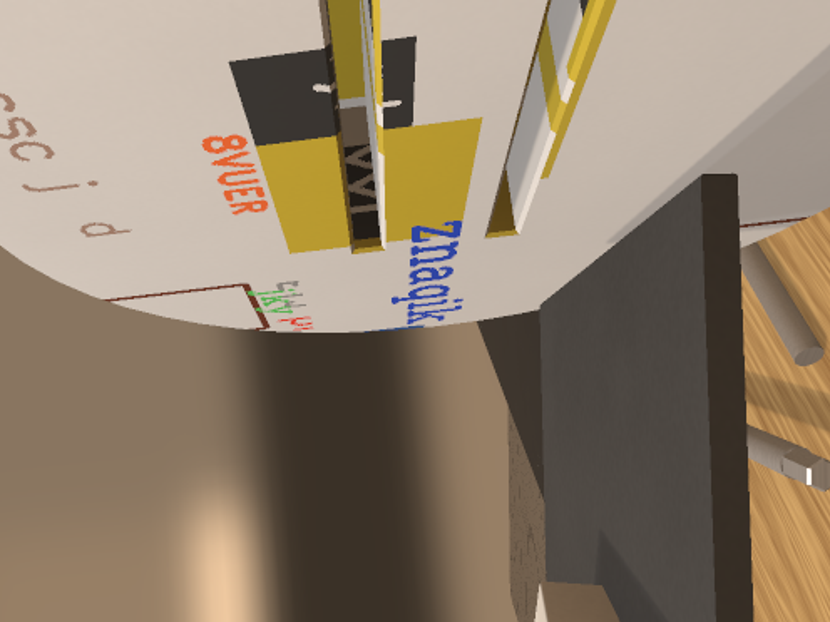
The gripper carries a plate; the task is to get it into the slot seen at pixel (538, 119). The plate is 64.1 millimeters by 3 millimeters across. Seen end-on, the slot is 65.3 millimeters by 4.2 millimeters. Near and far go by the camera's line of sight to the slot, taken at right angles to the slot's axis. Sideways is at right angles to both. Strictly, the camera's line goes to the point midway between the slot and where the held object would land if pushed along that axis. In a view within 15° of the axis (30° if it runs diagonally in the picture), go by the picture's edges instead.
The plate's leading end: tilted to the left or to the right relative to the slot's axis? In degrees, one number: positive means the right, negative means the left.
8
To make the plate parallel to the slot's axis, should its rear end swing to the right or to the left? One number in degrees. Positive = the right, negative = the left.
8
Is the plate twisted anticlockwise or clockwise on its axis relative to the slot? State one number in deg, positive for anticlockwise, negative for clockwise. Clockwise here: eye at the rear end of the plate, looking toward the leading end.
-1
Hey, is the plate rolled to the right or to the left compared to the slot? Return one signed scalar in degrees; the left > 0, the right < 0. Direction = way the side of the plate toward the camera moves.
-1
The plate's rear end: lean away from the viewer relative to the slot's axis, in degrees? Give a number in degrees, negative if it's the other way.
7
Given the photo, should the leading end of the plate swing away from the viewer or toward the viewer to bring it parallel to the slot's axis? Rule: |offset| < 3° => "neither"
Away
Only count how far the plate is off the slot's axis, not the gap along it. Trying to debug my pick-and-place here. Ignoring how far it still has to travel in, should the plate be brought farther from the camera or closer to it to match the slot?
Closer
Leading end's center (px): (607, 259)
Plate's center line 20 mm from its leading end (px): (611, 423)
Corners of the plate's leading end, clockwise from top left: (539, 304), (700, 173), (737, 172), (558, 303)
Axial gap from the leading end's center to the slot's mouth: 13.9 mm
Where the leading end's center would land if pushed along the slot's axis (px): (588, 155)
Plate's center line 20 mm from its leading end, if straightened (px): (635, 419)
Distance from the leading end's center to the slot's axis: 12.9 mm
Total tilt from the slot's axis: 11°
